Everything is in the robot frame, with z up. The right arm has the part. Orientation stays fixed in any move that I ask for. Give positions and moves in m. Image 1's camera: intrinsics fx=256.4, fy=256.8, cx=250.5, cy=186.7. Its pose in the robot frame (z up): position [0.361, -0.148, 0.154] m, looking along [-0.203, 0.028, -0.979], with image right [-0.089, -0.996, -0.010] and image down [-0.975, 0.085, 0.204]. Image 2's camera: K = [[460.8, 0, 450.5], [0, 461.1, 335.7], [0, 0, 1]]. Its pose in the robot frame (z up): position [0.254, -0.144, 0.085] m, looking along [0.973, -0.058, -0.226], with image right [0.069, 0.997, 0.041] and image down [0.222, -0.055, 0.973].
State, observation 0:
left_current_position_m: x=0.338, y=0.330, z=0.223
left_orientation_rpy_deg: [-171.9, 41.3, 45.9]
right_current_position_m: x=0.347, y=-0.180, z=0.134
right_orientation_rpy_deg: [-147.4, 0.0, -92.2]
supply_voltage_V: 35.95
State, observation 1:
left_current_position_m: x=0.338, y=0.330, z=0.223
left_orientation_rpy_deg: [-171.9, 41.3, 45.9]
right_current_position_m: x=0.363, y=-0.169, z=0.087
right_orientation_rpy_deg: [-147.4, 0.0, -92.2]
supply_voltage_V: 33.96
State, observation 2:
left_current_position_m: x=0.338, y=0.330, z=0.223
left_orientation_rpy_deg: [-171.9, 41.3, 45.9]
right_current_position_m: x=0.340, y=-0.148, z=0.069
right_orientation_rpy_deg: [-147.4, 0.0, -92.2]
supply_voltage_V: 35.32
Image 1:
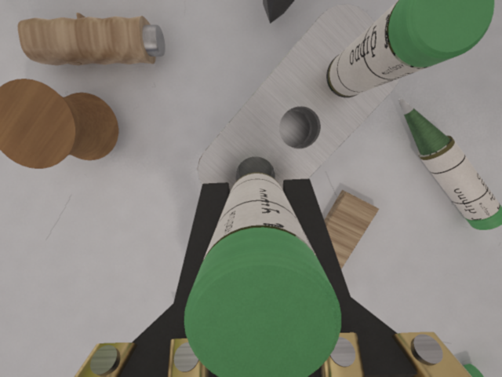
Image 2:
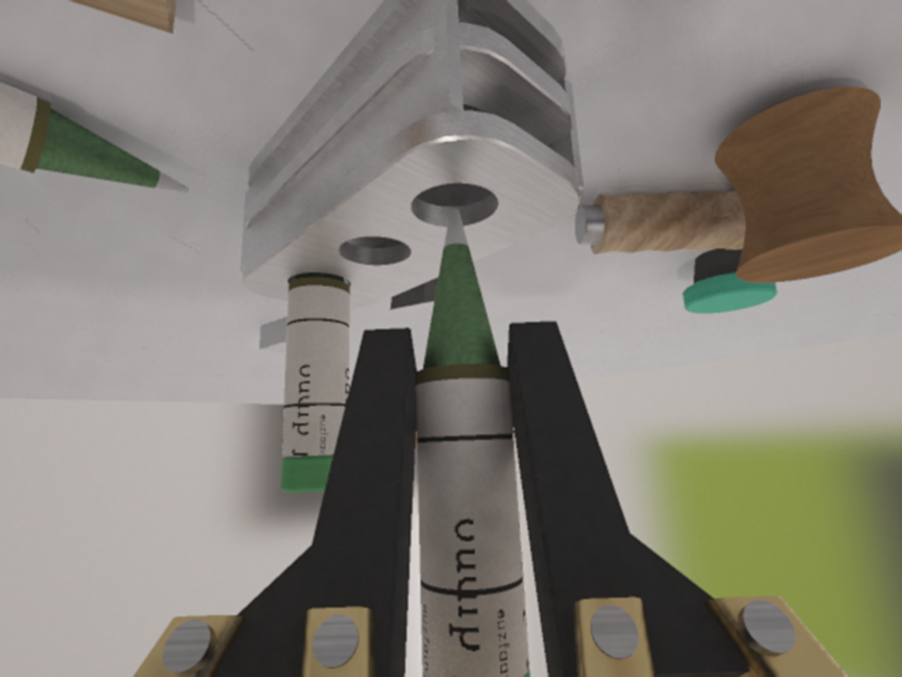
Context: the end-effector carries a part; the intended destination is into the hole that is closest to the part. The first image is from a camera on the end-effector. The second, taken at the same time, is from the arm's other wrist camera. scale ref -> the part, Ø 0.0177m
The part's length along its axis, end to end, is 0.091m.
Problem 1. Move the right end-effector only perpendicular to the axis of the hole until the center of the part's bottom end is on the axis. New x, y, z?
x=0.342, y=-0.148, z=0.069

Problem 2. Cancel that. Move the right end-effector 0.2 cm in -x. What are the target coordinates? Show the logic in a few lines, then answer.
Now at x=0.340, y=-0.148, z=0.069
Move by x=-0.002, y=0.000, z=0.000
x: 0.340 - 0.002 = 0.338
y: -0.148 + 0.000 = -0.148
z: 0.069 + 0.000 = 0.069
Final answer: x=0.338, y=-0.148, z=0.069
